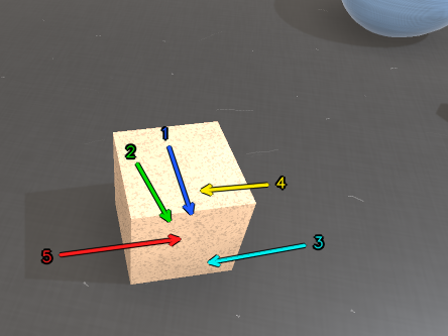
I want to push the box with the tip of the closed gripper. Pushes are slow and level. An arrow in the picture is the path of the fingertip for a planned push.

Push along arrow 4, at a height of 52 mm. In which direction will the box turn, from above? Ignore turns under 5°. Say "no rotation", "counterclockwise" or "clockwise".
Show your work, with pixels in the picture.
The push goes from (267, 184) to (202, 190).
In the picture, it goes mostly left.
The center of mass is at (173, 203). Projected to the push's height, it's at (176, 180).
The push's line passes below the center of mass.
Pushing left, below the center of mass, turns it clockwise.
Answer: clockwise
